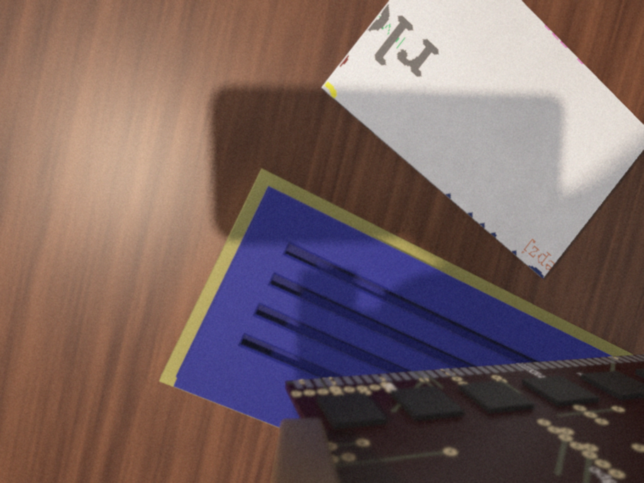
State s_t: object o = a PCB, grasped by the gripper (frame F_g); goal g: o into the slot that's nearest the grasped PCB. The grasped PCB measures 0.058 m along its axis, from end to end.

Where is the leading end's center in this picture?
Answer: (505, 367)
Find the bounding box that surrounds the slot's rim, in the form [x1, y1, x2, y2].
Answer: [290, 246, 590, 394]
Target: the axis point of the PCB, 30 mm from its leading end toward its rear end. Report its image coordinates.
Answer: (615, 435)
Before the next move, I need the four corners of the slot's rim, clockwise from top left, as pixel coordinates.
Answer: (295, 246), (590, 386), (585, 394), (290, 256)
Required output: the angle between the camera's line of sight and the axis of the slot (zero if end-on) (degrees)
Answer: 29°
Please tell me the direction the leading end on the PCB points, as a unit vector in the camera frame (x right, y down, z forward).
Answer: [-0.27, -0.15, 0.95]
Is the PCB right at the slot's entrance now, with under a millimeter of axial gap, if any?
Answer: No
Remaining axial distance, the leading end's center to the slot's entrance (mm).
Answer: 29.8 mm
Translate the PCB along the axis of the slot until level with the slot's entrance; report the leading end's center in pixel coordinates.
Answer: (449, 327)
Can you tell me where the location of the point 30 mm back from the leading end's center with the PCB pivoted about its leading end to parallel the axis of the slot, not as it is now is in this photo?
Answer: (599, 434)
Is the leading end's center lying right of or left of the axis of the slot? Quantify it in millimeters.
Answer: Left, 0.3 mm
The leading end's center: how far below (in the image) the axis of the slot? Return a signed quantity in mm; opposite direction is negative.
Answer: +0.4
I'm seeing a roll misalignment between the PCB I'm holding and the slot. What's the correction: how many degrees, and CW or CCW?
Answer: 25° CW
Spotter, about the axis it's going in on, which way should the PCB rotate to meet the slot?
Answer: Clockwise
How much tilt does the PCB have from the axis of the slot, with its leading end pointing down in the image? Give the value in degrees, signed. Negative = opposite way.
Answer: -1
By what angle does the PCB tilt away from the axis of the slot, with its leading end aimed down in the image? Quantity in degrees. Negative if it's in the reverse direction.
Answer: -1
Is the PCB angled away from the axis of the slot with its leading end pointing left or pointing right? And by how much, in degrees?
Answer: Left, 6°
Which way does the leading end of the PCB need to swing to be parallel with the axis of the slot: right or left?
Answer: Right
